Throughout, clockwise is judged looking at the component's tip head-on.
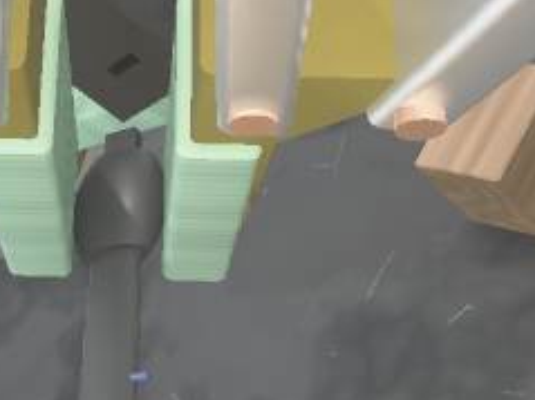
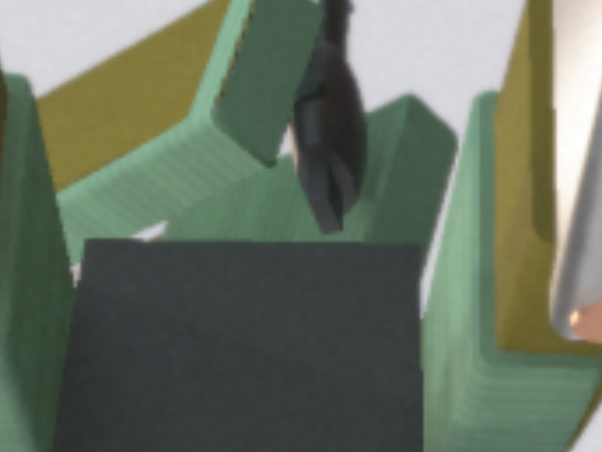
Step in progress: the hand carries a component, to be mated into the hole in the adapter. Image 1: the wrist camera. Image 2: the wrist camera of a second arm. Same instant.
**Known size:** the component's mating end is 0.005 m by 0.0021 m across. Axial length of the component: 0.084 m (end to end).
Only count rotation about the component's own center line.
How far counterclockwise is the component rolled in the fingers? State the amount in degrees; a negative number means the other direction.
-25

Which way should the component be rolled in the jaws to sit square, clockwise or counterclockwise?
counterclockwise
